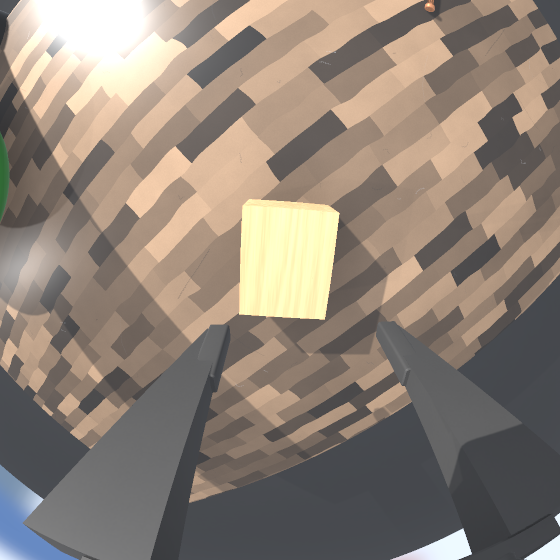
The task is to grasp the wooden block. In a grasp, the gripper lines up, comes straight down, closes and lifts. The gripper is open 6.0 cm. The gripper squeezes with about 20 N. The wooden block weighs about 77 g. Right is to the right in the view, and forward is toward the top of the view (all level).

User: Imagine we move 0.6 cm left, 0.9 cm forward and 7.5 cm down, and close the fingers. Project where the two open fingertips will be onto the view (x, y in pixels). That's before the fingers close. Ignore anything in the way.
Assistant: (237, 257) and (332, 256)

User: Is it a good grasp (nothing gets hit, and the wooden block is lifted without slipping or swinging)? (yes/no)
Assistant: yes
